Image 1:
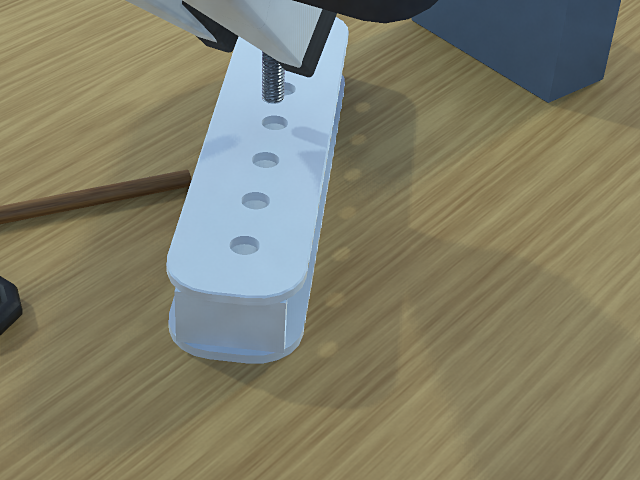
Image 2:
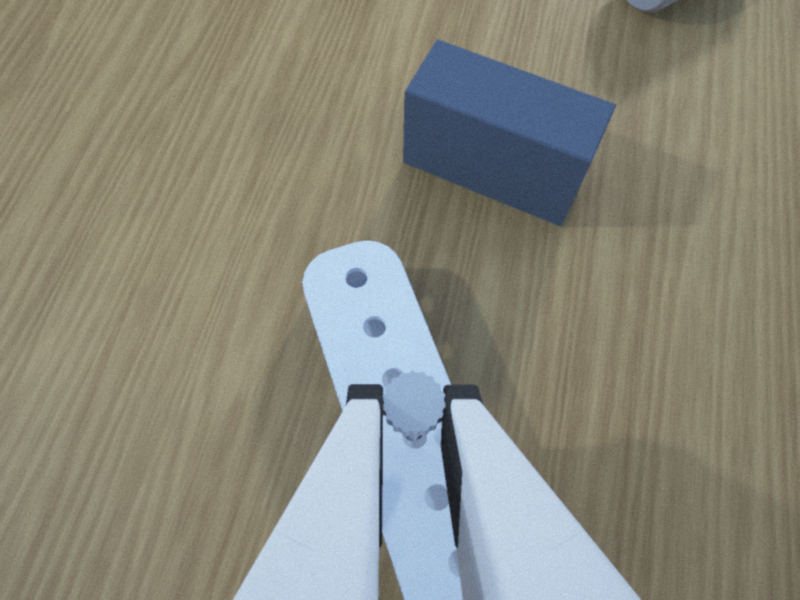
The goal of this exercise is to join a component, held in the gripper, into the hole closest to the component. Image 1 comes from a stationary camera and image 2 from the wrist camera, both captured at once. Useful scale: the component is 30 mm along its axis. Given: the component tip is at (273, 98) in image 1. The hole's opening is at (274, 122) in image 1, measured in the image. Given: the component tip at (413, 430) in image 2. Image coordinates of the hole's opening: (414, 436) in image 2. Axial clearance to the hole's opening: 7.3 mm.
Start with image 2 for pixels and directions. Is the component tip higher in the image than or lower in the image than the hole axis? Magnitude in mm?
0.0 mm
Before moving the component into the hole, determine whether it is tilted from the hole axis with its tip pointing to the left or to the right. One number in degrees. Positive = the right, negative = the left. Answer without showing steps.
1
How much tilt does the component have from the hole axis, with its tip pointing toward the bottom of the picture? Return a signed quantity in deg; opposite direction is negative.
0
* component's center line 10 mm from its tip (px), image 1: (273, 64)
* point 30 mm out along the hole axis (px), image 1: (278, 20)
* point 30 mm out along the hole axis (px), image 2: (418, 409)
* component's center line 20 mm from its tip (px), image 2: (413, 412)
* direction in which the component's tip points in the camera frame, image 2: [0.01, 0.41, 0.91]
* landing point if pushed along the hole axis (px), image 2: (412, 436)
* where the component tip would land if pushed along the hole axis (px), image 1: (272, 122)
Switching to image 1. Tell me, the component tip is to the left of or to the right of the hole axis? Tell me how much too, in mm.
0.6 mm left
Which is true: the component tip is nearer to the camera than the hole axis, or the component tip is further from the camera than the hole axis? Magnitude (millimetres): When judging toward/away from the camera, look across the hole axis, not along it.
0.3 mm further
